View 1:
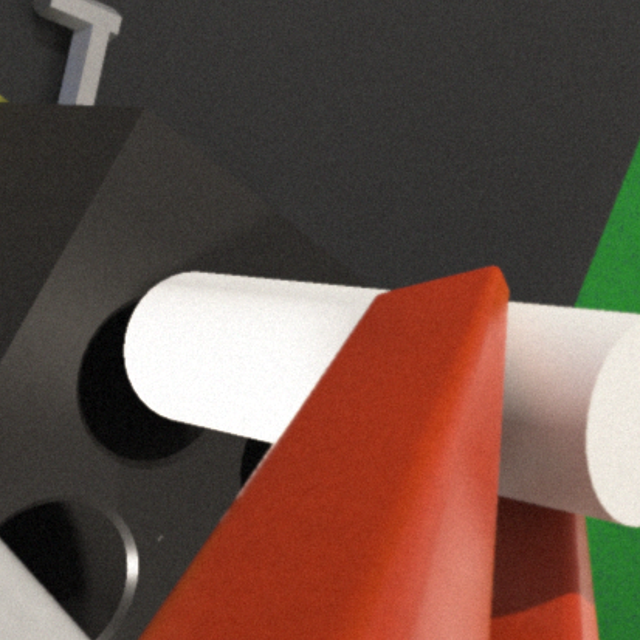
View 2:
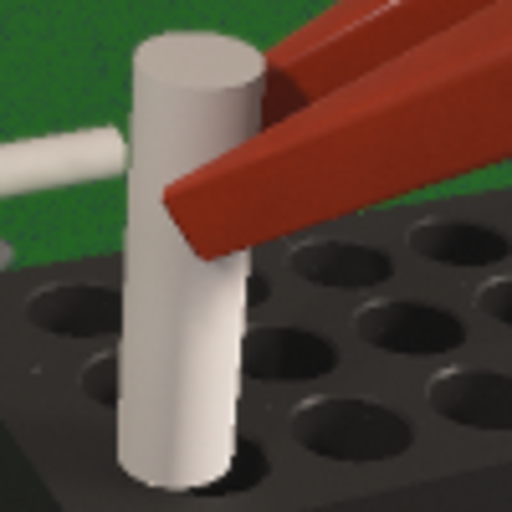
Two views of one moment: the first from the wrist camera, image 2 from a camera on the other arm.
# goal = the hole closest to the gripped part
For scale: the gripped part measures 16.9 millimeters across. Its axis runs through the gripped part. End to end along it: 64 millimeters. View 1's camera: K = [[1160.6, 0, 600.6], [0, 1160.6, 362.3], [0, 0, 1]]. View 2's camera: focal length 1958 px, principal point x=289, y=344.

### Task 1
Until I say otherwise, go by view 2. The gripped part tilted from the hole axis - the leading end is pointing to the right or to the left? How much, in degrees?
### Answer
left, 1°
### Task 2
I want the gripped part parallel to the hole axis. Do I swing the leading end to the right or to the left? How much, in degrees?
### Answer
right, 1°
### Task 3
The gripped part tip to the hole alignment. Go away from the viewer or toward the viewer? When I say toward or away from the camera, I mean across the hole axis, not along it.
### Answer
away
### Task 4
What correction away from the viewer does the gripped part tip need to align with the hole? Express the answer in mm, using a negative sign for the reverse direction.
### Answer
1
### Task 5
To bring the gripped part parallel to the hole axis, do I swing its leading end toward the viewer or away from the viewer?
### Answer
toward
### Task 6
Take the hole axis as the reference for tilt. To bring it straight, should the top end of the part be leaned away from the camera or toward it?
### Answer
Lean it 4 degrees away from the camera.
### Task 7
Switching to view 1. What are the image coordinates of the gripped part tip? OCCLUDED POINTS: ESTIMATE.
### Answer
x=189, y=346
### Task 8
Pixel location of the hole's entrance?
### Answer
x=160, y=381
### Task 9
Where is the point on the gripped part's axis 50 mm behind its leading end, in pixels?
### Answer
x=517, y=399
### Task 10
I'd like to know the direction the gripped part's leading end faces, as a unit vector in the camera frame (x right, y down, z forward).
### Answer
[-0.79, -0.10, 0.61]
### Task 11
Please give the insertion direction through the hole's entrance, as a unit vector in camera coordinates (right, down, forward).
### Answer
[-0.82, -0.14, 0.56]
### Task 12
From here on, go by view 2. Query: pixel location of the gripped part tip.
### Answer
x=173, y=458
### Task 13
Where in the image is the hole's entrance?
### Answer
x=206, y=458
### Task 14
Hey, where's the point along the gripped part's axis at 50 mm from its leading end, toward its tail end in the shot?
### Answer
x=193, y=158
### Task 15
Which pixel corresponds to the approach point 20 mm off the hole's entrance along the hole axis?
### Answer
x=212, y=341
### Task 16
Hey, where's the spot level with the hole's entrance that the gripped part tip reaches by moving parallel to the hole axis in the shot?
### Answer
x=173, y=462
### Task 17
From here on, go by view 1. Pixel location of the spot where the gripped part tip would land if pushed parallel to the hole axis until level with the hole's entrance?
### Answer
x=185, y=345
